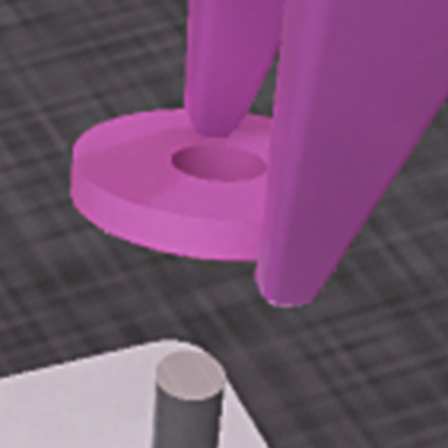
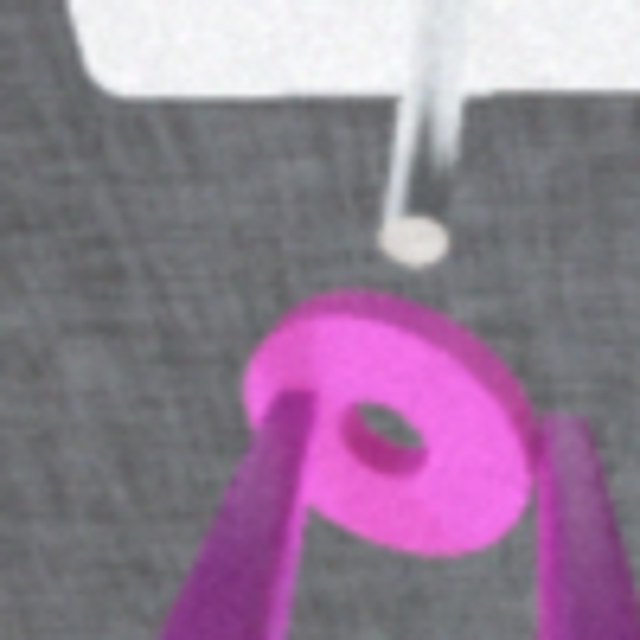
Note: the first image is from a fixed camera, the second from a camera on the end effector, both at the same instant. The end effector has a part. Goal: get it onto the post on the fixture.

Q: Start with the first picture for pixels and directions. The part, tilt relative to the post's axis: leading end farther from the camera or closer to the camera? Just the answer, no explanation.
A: closer
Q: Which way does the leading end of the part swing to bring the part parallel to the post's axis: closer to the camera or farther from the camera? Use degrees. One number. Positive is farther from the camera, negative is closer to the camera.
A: 19
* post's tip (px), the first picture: (190, 375)
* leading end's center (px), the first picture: (215, 202)
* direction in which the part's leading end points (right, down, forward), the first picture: [-0.03, 0.95, 0.30]
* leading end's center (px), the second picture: (399, 410)
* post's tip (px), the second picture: (414, 240)
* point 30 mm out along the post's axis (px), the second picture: (390, 426)
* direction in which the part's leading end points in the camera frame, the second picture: [0.40, -0.51, 0.76]
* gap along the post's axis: 28.4 mm
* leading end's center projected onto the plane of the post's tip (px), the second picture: (420, 236)
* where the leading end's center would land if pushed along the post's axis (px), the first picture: (199, 378)
